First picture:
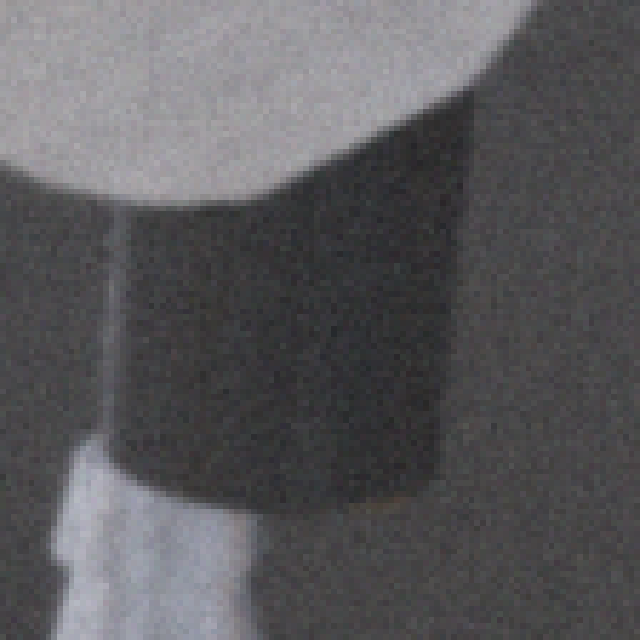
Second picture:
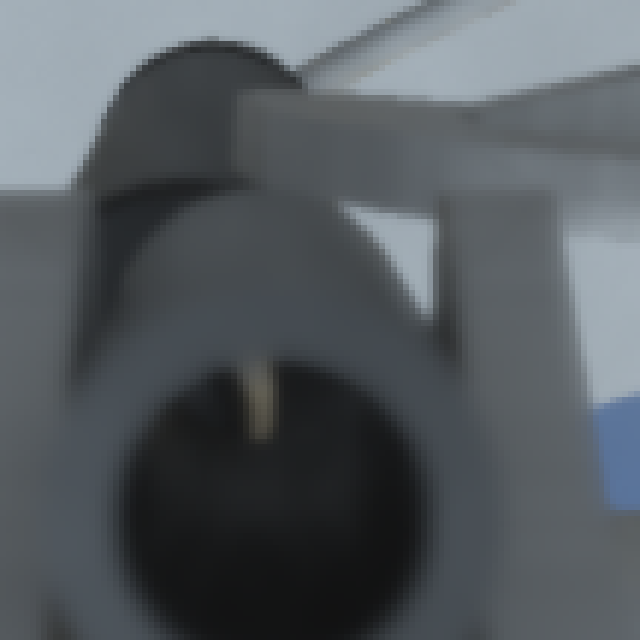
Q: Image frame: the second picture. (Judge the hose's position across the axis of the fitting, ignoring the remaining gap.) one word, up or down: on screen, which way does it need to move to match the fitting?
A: down

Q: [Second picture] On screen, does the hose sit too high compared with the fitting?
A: Yes

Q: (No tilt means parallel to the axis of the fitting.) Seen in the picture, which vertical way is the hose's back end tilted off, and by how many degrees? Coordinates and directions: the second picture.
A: Up, 3°

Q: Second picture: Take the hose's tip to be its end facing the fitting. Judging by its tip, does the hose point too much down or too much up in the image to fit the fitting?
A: down

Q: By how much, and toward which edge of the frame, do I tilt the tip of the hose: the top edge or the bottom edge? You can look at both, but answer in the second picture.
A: 3° toward the top edge

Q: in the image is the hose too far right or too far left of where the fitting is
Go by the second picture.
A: too far right
